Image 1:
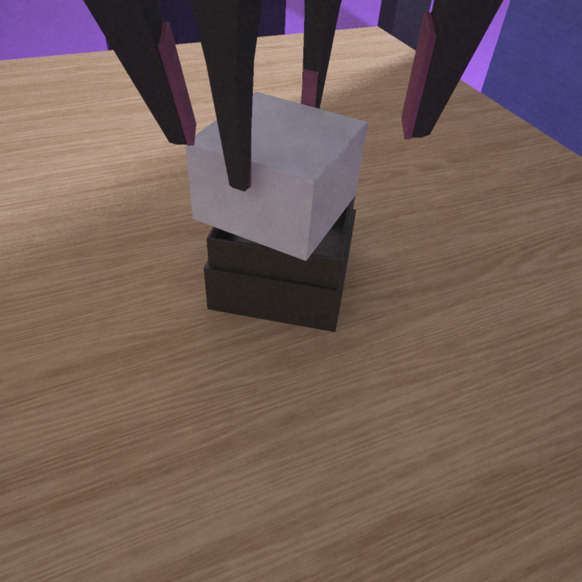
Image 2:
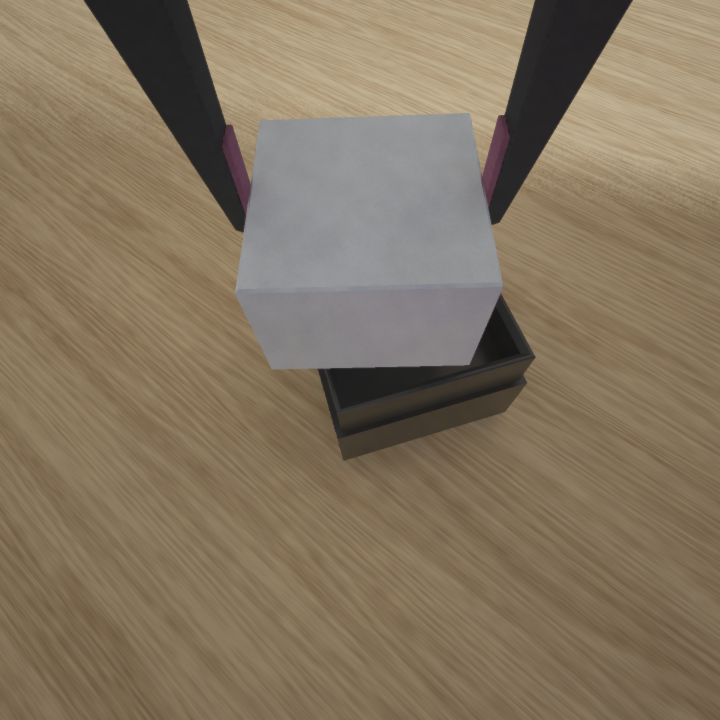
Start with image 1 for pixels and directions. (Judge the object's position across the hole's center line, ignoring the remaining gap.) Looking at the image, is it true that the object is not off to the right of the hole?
Yes
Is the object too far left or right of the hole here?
left
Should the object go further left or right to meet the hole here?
right
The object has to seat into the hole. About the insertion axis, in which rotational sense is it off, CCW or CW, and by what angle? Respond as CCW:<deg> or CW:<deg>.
CW:16
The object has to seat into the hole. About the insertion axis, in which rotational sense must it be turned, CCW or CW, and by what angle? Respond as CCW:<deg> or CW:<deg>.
CCW:16
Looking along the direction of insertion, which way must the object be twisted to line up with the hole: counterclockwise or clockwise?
counterclockwise
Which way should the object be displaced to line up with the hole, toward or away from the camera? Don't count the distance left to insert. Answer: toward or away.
away
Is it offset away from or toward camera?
Toward
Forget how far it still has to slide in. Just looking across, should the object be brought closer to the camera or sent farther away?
farther away
